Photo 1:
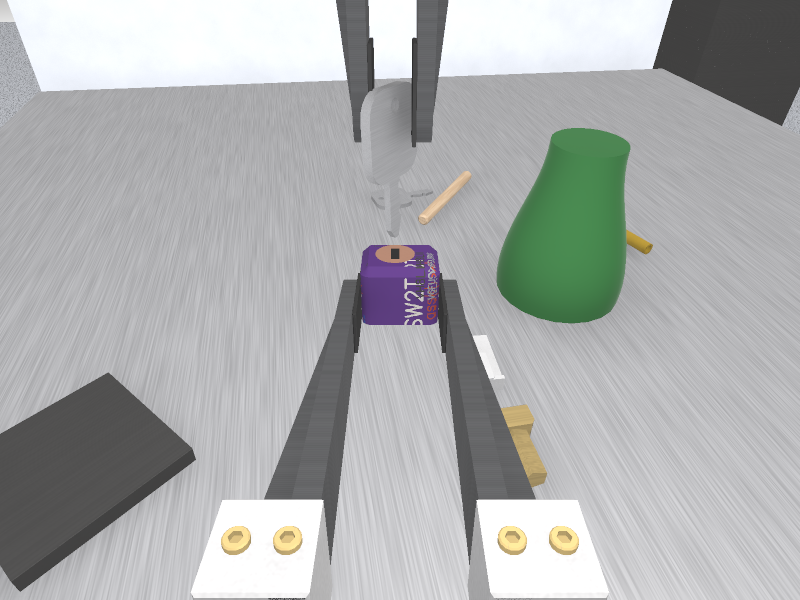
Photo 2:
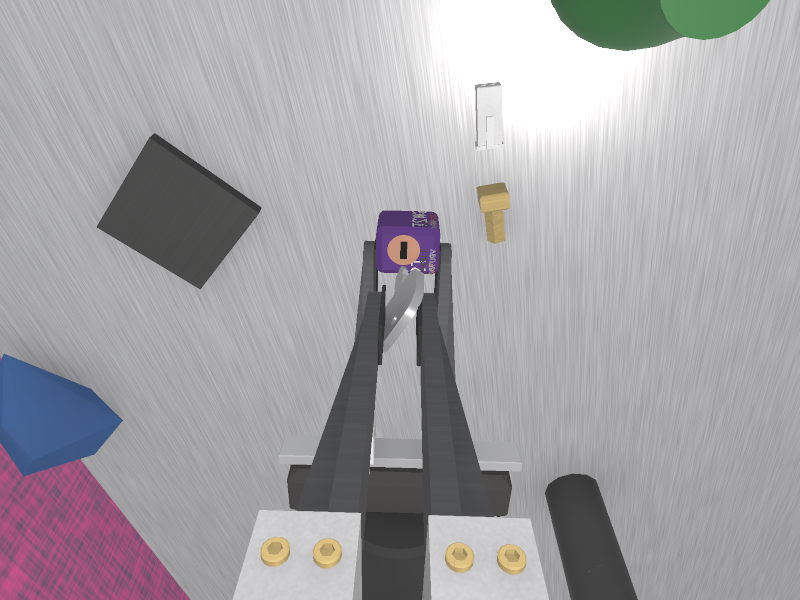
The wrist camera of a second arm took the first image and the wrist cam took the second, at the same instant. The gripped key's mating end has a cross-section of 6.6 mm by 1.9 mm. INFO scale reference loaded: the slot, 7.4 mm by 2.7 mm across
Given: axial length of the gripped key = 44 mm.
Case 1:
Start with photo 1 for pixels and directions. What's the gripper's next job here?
Roll the gripped key 30 deg counterclockwise, as seen from its tail end. Shift the gripped key 3.9 mm farther from the camera. Then slide it straight in.
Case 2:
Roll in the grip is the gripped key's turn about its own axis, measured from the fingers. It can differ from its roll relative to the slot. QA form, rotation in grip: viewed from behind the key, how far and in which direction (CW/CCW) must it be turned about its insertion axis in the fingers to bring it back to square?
30° CCW
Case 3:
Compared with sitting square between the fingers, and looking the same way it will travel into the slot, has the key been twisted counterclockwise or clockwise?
clockwise
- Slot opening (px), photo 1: (395, 253)
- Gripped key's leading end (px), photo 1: (394, 235)
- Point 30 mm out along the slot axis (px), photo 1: (394, 161)
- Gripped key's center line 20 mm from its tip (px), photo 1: (392, 172)
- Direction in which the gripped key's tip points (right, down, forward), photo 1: [0.03, 0.85, 0.53]
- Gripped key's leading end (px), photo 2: (402, 268)
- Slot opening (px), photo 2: (403, 250)
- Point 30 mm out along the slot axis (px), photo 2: (402, 286)
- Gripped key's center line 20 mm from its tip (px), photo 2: (400, 293)
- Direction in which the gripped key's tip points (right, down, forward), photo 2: [0.04, -0.48, 0.87]
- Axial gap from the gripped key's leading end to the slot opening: 8.2 mm
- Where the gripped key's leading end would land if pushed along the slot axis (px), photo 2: (403, 259)
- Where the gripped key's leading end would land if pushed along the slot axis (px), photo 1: (394, 259)
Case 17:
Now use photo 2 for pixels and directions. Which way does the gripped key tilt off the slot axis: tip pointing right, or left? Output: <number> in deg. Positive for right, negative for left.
+1
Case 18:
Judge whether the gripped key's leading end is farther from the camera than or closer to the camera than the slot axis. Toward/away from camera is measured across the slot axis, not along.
Farther
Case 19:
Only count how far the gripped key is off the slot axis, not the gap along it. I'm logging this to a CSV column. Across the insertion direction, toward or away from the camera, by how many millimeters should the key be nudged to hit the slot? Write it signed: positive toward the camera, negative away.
3.9
